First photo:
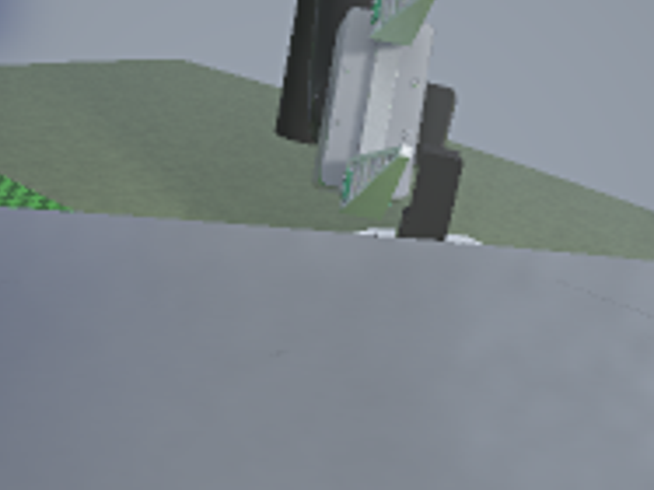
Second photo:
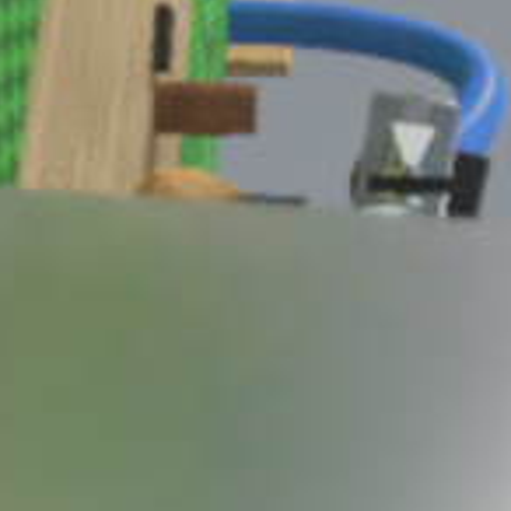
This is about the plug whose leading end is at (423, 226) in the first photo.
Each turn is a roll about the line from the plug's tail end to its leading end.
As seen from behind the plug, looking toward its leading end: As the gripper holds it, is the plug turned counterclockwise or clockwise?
clockwise
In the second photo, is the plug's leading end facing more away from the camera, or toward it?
toward
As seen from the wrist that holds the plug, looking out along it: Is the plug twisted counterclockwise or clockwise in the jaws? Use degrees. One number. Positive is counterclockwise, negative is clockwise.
-8
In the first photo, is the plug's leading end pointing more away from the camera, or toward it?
away
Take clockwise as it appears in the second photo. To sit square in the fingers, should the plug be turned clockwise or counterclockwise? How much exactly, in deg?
clockwise, 8 deg
